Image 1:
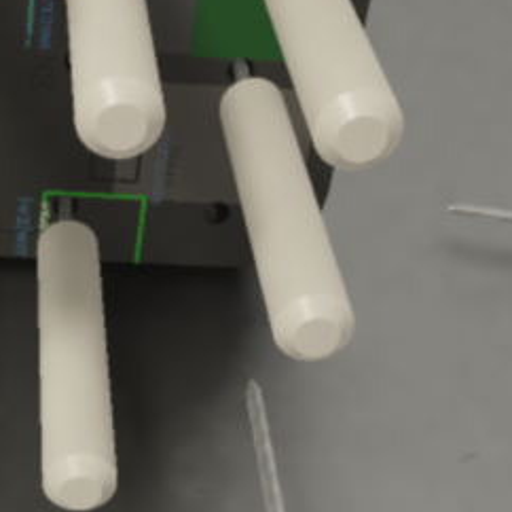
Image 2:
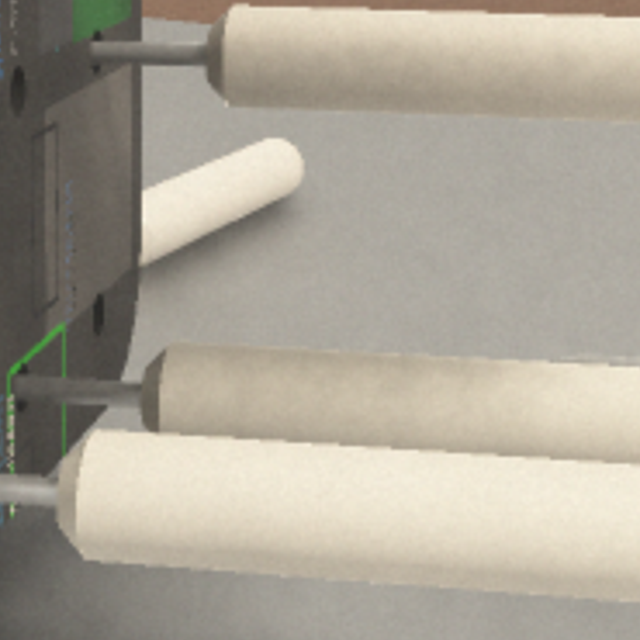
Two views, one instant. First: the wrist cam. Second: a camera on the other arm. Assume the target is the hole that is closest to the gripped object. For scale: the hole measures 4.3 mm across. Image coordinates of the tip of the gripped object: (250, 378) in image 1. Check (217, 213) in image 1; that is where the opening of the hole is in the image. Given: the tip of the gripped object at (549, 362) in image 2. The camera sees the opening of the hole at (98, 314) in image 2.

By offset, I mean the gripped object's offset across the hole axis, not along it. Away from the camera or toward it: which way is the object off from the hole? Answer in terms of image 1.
away
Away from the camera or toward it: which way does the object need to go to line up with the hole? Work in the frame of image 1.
toward
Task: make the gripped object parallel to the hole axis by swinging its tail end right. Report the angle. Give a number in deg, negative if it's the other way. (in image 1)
1
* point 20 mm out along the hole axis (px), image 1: (231, 278)
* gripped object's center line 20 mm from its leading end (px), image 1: (267, 469)
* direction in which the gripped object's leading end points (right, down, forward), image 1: [0.01, -0.63, 0.77]
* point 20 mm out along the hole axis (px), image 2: (304, 326)
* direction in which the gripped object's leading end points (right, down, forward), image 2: [-0.98, -0.06, 0.19]
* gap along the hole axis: 43.0 mm
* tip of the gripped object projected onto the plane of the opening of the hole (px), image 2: (100, 337)
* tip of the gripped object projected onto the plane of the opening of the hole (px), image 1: (218, 225)
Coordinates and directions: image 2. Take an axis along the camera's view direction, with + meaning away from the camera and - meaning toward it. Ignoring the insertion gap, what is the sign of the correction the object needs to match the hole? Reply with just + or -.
-
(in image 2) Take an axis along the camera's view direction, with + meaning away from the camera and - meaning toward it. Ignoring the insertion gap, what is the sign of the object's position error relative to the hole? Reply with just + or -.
+
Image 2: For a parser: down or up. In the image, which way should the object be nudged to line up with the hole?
up
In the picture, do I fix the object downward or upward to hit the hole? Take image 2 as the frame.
Fix it upward in the picture.
